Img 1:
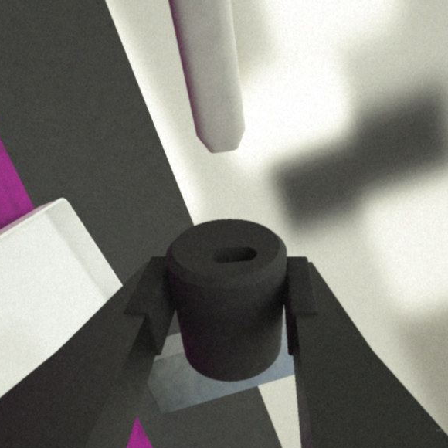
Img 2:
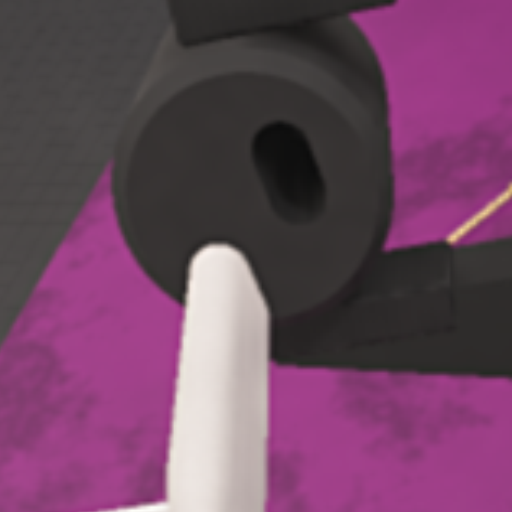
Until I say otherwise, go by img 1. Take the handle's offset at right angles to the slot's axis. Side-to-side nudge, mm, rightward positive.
1 mm

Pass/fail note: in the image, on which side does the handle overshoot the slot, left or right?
Left

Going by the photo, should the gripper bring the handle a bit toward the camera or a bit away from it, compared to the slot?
A bit toward the camera, 6 mm.

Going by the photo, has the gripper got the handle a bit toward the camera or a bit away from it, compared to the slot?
A bit away from the camera, 6 mm.

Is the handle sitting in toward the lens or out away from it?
out

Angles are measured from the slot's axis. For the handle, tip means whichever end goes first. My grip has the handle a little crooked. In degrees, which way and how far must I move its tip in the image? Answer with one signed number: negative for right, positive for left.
6°

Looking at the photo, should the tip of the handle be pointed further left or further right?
It should be pointed further left.

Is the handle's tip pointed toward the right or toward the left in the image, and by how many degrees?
Toward the right, 6°
